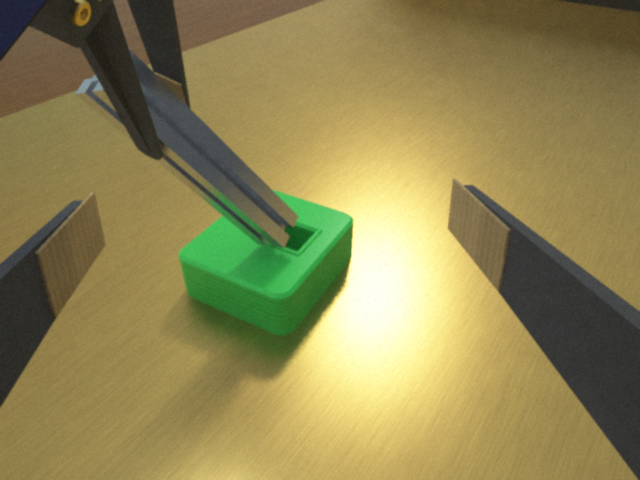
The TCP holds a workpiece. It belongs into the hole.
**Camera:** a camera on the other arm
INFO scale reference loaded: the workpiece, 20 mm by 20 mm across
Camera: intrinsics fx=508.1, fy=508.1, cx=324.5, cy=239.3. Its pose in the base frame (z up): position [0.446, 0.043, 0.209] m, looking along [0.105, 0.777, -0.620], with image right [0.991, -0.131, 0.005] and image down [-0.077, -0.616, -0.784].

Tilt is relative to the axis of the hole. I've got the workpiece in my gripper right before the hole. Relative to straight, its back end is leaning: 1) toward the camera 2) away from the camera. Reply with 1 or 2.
1

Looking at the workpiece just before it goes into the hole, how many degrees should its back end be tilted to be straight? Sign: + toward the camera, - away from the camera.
-15°

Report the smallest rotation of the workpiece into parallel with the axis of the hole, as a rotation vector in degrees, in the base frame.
[-13, 32, 0]

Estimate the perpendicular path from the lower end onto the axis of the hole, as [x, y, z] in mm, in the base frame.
[7.5, 6.5, 0.0]

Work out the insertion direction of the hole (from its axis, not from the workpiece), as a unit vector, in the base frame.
[0.00, 0.00, -1.00]

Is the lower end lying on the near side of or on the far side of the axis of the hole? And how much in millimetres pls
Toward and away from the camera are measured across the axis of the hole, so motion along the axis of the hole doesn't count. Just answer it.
7 mm to the near side

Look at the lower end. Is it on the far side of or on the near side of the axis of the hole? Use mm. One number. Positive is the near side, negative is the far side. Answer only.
7

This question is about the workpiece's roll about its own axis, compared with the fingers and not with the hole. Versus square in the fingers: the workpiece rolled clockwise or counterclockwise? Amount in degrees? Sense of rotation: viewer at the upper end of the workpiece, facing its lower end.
3° counterclockwise

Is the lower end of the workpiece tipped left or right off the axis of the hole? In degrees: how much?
31° right

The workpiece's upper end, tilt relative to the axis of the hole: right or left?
left

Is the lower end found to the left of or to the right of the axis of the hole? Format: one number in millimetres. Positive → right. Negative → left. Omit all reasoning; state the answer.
-7

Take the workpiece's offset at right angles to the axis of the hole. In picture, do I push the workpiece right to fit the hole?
Yes
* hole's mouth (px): (291, 234)
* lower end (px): (277, 230)
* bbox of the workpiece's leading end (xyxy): [257, 213, 298, 248]
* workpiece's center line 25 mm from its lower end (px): (251, 206)
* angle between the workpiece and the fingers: 40°
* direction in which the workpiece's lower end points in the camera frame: [0.48, 0.48, 0.73]
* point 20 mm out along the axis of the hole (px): (289, 205)
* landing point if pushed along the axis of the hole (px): (278, 242)
